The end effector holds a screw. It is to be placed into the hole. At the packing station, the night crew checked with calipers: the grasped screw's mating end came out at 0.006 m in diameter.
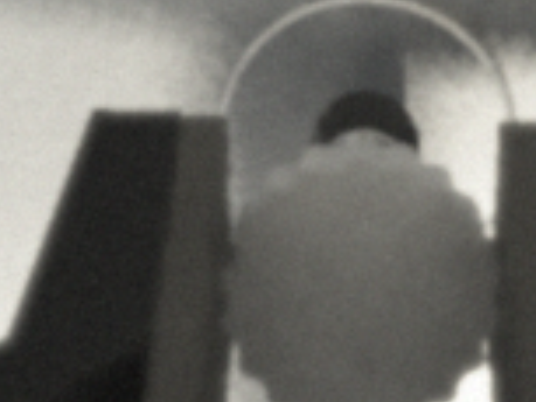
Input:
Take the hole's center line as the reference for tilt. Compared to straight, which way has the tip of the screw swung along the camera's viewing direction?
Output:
Away from the camera
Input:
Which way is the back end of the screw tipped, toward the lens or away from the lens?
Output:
Toward the lens
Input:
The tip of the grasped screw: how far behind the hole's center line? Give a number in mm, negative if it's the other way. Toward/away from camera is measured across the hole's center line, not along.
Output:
0
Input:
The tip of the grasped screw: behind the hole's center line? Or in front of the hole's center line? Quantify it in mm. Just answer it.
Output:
0 mm
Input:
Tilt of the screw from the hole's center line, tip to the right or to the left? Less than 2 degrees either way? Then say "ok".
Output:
left
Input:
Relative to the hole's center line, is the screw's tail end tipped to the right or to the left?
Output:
right
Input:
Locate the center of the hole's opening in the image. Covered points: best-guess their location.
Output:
(365, 143)
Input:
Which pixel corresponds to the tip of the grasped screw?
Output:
(362, 174)
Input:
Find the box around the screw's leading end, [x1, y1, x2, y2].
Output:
[317, 130, 408, 218]
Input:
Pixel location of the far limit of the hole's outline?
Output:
(348, 191)
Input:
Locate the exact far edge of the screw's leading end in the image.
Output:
(347, 216)
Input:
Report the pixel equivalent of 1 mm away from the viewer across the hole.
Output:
14.6
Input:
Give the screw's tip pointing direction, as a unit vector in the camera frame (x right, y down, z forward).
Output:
[-0.01, -0.12, 0.99]
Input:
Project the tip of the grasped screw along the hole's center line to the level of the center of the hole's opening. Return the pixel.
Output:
(371, 151)
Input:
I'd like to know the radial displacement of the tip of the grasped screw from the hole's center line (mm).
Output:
1
